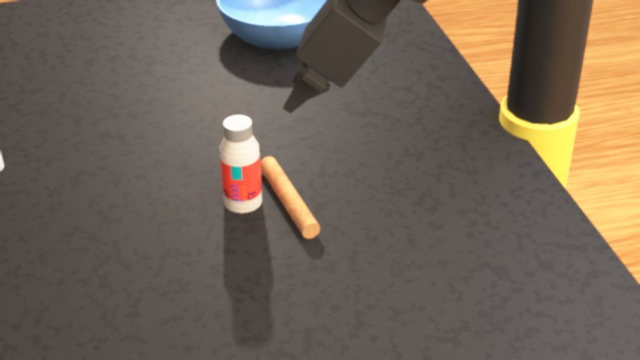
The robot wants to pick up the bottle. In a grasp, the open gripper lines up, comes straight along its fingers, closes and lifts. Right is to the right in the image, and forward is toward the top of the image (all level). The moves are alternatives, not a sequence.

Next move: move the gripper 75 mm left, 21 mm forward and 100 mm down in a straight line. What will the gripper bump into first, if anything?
The bottle

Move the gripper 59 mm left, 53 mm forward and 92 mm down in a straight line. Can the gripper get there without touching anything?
No

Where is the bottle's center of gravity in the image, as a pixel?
(240, 167)

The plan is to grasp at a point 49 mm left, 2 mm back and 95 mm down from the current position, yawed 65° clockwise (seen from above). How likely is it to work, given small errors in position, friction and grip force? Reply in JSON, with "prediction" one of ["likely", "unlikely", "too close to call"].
{"prediction": "unlikely"}

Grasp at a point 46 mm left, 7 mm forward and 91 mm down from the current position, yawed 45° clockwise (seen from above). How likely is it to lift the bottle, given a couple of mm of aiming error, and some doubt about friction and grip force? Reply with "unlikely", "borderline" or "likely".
borderline

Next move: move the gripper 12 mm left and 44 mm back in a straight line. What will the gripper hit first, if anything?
Nothing
